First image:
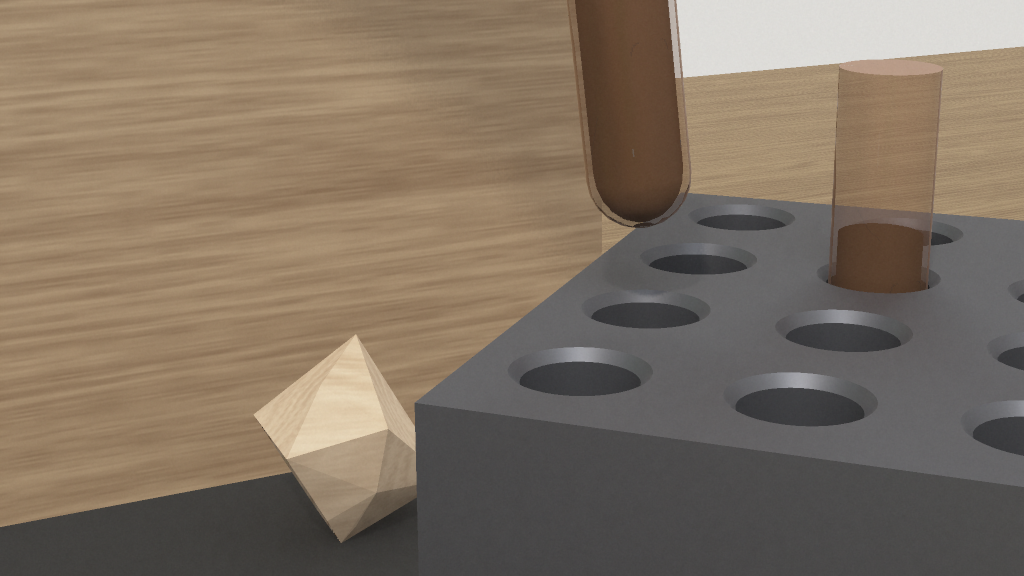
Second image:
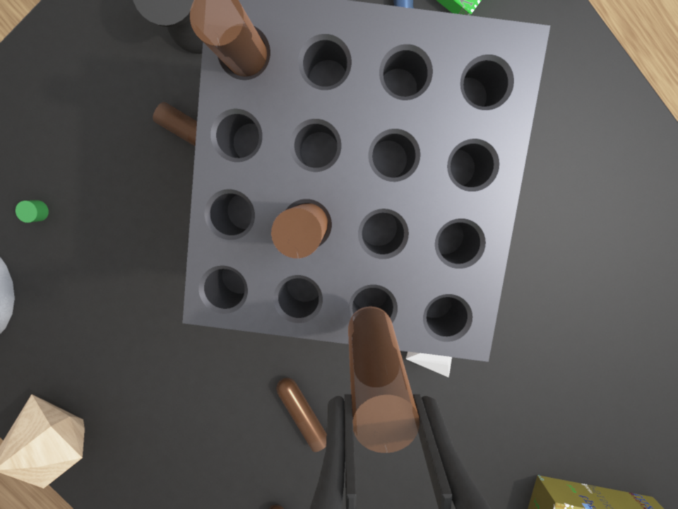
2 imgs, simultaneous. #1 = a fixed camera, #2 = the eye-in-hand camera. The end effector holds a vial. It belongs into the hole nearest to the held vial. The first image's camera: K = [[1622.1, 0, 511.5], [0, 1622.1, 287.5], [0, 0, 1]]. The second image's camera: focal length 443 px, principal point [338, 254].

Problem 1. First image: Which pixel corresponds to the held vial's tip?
[643, 225]

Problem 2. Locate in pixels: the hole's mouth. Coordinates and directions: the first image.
[645, 308]

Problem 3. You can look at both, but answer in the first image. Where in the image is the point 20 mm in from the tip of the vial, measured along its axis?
[630, 87]

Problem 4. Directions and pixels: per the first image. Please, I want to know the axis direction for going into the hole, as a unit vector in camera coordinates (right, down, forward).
[0.01, 0.96, 0.29]

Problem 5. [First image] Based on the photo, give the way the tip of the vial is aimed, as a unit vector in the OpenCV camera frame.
[0.12, 0.95, 0.28]

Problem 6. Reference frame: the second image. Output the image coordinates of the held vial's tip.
[368, 320]

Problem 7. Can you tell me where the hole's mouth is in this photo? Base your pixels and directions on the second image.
[372, 308]

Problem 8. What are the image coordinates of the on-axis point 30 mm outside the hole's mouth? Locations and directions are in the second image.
[378, 334]

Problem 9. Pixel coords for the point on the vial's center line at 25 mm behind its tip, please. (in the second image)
[374, 353]

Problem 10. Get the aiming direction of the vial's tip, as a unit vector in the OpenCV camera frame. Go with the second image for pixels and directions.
[0.00, -0.26, 0.97]

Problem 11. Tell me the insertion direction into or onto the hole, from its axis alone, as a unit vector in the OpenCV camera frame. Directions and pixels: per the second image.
[0.02, -0.15, 0.99]

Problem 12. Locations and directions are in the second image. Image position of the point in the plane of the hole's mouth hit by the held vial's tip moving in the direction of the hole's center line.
[367, 310]

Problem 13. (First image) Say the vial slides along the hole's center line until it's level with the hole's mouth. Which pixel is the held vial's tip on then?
[642, 303]

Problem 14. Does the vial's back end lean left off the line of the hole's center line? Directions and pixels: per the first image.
Yes

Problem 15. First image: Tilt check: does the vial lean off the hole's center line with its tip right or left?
Right

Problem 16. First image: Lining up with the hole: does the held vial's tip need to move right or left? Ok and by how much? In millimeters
0.5 mm right

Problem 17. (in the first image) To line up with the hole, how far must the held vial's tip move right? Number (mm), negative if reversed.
+0.5

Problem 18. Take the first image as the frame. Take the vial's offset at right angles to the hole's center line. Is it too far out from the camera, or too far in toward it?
Too far out from the camera, 2.2 mm.

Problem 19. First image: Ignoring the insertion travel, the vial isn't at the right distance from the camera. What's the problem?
It's too far from the camera.
